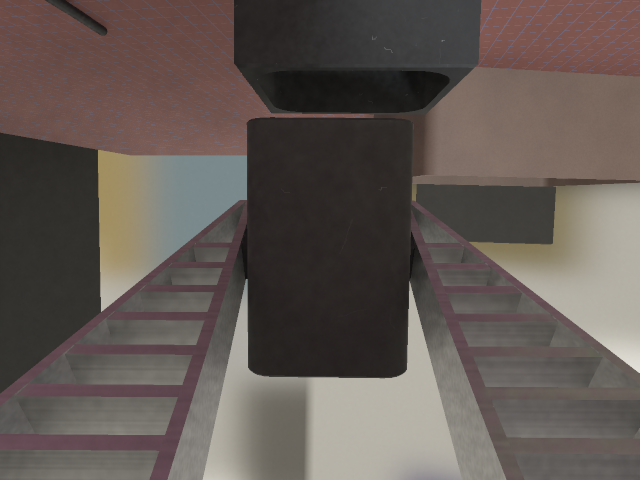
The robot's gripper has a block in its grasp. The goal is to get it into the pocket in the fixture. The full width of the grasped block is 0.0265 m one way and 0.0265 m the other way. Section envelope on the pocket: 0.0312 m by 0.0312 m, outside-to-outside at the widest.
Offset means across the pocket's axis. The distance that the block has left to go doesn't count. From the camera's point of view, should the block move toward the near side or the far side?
Toward the far side.

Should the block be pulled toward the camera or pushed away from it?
pushed

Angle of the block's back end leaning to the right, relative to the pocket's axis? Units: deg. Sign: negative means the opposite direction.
0

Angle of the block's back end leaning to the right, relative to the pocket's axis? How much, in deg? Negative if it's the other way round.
0

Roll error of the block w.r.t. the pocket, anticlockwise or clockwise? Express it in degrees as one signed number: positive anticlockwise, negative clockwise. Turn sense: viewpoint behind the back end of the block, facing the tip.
-2

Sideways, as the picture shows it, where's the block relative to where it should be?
Too far left

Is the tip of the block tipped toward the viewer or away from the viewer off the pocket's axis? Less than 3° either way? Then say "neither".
neither

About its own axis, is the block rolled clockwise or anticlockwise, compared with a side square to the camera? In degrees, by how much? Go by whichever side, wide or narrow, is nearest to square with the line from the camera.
Clockwise, 1°
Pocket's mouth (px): (350, 95)
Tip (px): (328, 130)
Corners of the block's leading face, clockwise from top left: (242, 116), (419, 117), (390, 140), (264, 139)
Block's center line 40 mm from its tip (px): (326, 347)
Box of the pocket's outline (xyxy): [249, 70, 460, 113]
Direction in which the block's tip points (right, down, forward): [0.01, -1.00, -0.09]
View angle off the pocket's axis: 77°
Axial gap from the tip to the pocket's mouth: 7 mm
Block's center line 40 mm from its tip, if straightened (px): (324, 348)
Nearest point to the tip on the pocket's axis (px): (349, 132)
